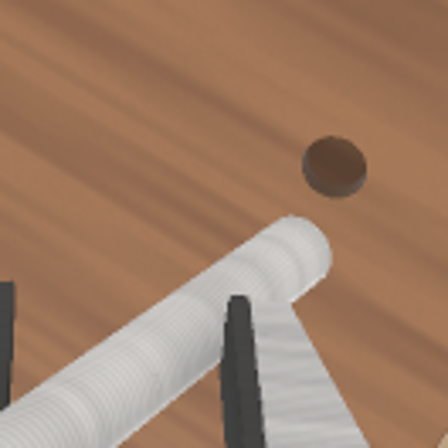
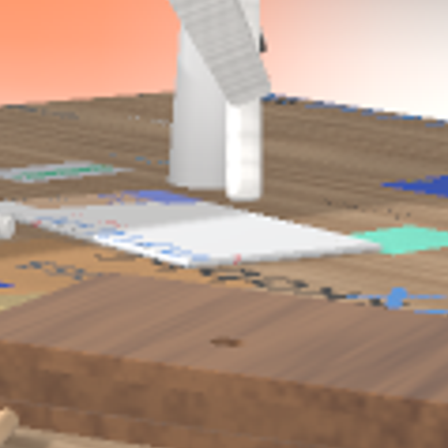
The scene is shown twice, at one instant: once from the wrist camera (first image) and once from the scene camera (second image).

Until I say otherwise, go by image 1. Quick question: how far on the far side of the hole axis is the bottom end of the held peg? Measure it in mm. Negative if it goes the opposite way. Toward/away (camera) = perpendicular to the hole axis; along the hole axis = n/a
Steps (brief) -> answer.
Image 1: tip at (302, 247), hole at (334, 167)
Image 2: tip at (243, 199), hole at (228, 342)
Let g be the gap along the axis, d the offset away from image 1's camera, and s the offset to the right in image 1
s ≈ -0.3 mm
In image 1 it looks 8.1 mm out along the axis: 0.32 g + 0.95 d = 8.1
In image 2 it looks 28.2 mm out along the axis: 0.98 g + 0.03 d - 0.2 s = 28.2
Solving: g = 28.7 mm, d = -1.2 mm
=> -1.2
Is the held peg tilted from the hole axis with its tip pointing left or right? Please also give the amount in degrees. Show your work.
Tip at (302, 247)
30 mm back along its center line: (130, 376)
If it were straight, that would be at (248, 397)
The difference has a component of 119.7 px left
At about 13.85 px/mm, that's 119.7 / 13.85 = 8.6 mm
Its rear end leans asin(8.6 / 30) = 17° that way, so its tip points right
=> Right, 17°
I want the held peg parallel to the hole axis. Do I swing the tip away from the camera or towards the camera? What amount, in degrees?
Away, 7°
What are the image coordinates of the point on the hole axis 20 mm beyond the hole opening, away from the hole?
(312, 228)
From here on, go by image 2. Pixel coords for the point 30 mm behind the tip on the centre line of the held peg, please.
(243, 49)
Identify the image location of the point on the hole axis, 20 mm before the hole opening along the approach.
(234, 242)
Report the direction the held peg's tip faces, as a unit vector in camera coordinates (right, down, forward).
[-0.01, 0.99, -0.14]
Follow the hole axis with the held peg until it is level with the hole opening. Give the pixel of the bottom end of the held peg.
(234, 342)
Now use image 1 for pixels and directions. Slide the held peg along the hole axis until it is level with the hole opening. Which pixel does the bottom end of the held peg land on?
(335, 156)
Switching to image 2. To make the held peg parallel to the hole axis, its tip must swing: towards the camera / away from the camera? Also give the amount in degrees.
Away, 18°
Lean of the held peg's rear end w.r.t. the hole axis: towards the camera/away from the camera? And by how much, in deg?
Away, 18°
